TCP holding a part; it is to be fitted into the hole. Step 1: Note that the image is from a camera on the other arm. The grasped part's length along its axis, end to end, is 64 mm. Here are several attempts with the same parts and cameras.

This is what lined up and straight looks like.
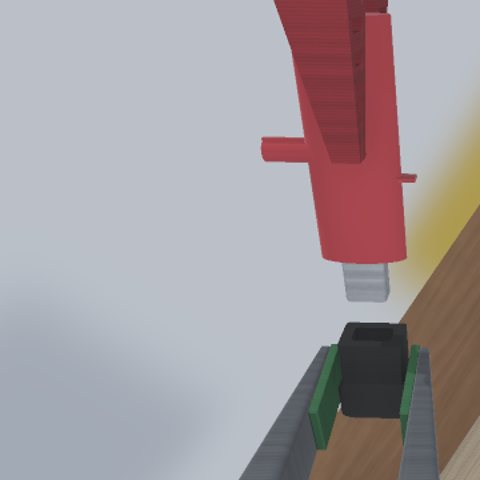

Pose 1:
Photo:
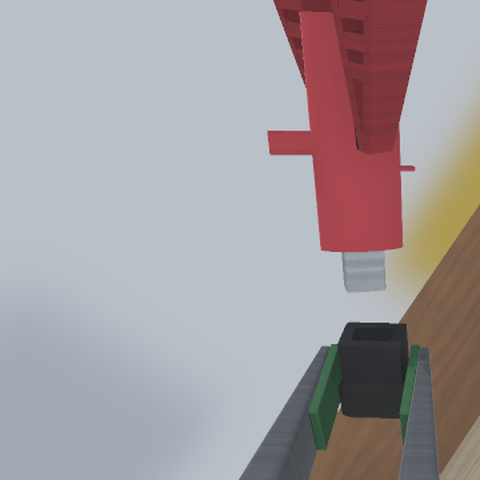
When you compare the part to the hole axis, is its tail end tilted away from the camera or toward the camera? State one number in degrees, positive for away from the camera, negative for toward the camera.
+8

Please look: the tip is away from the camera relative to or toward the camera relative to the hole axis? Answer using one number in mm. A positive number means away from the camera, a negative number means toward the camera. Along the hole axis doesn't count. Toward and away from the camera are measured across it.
+6.5
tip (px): (364, 288)
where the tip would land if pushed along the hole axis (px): (368, 323)

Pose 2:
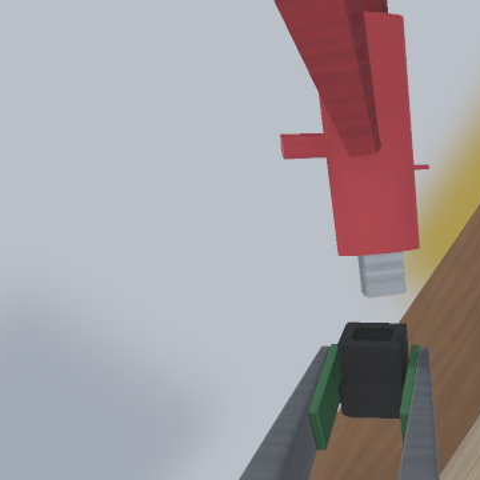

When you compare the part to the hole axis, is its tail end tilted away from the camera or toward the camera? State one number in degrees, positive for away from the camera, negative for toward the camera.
+13

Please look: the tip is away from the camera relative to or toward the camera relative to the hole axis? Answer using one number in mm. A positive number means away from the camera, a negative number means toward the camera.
+0.3
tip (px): (383, 293)
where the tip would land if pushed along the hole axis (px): (387, 332)
